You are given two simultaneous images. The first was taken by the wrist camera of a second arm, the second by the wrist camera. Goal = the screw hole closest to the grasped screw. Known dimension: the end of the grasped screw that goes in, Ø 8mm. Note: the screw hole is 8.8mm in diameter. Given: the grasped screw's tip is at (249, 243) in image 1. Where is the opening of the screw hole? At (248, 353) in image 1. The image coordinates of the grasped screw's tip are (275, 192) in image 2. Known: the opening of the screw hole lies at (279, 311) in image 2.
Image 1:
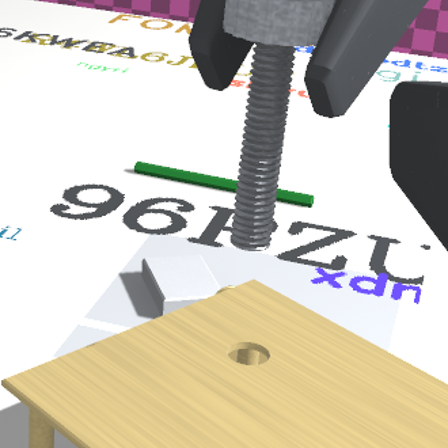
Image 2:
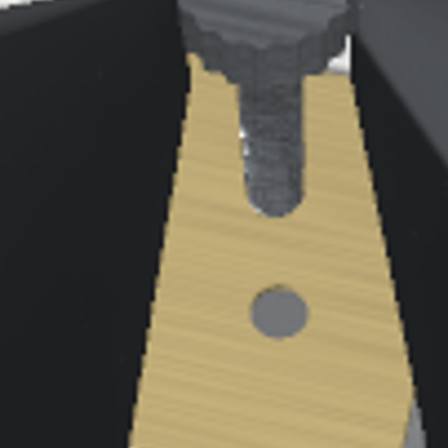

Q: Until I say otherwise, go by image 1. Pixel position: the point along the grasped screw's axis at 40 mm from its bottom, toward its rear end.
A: (275, 38)
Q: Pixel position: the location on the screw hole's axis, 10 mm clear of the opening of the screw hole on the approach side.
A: (252, 310)
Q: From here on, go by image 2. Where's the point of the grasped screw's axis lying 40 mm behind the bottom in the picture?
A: (267, 18)
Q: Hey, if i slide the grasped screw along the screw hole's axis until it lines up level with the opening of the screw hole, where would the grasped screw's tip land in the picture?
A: (279, 284)
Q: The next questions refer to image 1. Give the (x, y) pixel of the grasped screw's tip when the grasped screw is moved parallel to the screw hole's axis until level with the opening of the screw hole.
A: (237, 362)
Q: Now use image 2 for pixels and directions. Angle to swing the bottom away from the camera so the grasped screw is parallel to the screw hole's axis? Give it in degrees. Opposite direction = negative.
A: -3
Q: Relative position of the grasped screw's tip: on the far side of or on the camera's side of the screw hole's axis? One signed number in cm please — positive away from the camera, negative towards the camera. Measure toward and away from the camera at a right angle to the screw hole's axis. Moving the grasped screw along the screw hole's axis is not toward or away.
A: 0.4
